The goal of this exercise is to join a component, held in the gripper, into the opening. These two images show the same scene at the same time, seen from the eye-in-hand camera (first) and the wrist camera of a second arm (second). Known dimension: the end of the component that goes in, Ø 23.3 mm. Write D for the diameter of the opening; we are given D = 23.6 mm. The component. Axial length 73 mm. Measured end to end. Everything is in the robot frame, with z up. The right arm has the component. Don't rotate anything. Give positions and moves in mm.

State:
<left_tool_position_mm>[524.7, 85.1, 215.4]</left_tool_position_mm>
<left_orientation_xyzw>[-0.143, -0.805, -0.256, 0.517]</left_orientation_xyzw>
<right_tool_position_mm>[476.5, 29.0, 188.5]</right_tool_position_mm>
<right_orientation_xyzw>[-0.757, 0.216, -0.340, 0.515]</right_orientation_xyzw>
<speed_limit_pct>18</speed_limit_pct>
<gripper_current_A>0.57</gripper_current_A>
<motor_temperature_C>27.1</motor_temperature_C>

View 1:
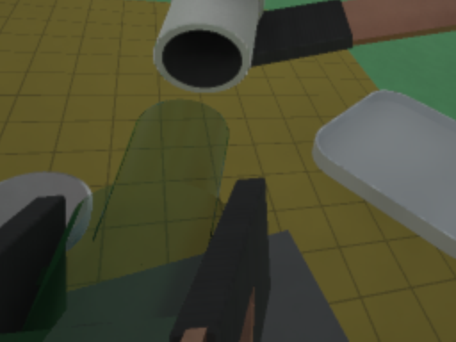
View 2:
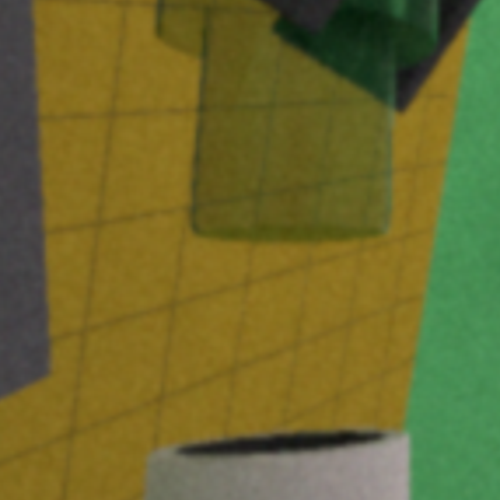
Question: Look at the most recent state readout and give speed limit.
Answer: 18%
